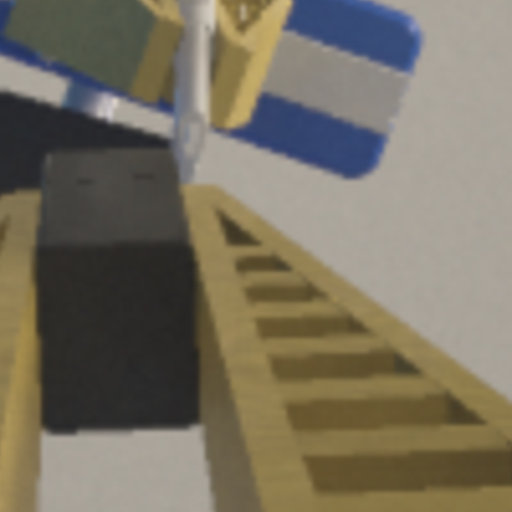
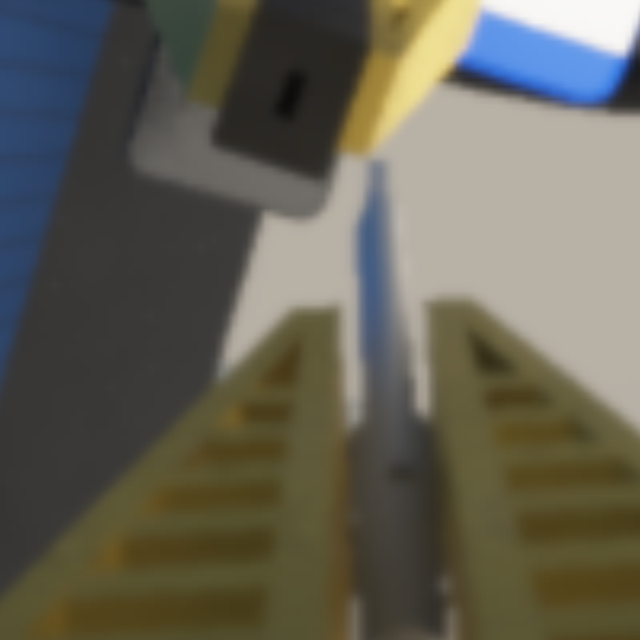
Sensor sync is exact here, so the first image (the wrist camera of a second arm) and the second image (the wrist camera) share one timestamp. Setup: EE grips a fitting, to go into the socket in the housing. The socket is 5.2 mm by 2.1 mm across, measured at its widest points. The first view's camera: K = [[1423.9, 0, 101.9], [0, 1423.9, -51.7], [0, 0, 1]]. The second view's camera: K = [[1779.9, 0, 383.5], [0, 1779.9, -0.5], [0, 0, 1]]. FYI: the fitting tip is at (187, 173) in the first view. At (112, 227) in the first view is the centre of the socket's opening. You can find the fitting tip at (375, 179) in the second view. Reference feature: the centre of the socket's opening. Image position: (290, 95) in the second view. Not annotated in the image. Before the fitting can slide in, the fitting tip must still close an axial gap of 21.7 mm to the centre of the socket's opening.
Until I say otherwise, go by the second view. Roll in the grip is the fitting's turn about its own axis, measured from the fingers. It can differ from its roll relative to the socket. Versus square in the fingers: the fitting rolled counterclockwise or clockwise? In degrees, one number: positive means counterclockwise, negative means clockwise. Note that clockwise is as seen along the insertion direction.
-9

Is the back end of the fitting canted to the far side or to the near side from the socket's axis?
Far side

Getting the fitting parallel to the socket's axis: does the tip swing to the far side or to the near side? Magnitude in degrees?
11° to the far side

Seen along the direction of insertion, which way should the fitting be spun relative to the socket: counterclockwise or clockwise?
It should be spun clockwise.

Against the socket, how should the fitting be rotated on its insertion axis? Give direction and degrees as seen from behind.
Clockwise 13°

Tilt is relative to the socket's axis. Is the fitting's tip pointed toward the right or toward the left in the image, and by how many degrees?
Toward the left, 2°

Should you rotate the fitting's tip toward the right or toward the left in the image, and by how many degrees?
Toward the right, 2°

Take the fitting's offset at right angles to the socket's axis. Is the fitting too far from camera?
Yes

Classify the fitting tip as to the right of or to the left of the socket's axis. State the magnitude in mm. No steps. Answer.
8.9 mm right

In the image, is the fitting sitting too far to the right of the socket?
Yes
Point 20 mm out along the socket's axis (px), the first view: (110, 171)
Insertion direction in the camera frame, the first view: [0.01, 0.13, -0.99]
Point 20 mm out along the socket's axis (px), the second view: (281, 155)
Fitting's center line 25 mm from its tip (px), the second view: (384, 338)
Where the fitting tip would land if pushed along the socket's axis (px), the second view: (374, 111)
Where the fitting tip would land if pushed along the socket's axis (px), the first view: (201, 235)
